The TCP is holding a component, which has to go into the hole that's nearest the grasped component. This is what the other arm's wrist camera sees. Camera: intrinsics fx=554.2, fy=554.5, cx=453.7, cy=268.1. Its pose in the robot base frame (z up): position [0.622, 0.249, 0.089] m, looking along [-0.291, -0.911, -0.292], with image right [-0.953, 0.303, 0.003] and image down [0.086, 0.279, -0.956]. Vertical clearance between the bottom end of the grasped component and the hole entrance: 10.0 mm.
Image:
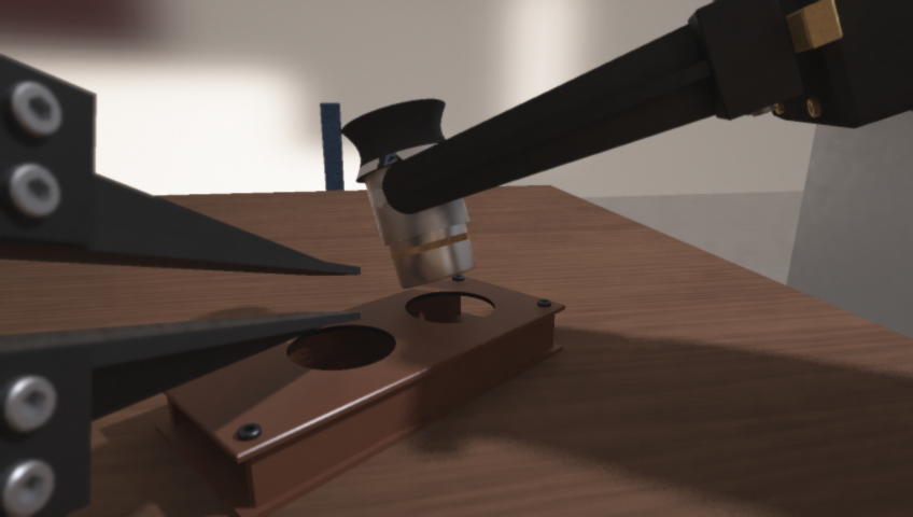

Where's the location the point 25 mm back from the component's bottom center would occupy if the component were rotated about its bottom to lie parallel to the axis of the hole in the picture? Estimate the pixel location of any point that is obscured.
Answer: (439, 208)
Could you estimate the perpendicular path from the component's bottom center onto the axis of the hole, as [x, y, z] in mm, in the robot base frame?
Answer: [-3.2, 2.6, 0.0]
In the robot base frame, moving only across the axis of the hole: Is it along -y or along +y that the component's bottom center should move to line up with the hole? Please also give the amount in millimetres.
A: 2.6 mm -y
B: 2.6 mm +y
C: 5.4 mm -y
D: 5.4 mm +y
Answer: B
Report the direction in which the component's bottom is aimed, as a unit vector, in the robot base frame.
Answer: [-0.19, 0.31, -0.93]
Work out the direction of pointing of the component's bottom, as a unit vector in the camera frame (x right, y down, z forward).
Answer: [0.27, 0.96, 0.05]
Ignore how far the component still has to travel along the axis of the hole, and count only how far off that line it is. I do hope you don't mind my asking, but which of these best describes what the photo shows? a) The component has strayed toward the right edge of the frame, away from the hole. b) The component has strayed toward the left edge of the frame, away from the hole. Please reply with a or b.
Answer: b
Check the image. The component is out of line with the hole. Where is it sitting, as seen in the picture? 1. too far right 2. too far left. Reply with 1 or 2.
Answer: 2
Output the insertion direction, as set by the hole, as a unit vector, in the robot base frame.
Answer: [0.00, 0.00, -1.00]
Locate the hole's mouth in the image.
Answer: (450, 306)
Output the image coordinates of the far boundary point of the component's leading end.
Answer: (442, 275)
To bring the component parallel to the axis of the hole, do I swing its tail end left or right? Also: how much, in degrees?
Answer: 16° right
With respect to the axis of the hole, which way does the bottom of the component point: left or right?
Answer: Right
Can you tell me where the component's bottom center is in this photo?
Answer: (439, 278)
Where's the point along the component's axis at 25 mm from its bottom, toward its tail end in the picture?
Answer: (419, 210)
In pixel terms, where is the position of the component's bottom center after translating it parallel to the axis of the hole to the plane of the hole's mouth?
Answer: (439, 304)
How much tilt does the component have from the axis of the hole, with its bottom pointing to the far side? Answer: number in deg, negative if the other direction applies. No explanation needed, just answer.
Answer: -14
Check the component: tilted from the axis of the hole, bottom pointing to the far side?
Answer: No
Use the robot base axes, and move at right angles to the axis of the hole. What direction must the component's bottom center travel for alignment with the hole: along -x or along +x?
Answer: -x
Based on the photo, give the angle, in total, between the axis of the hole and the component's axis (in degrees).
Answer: 21
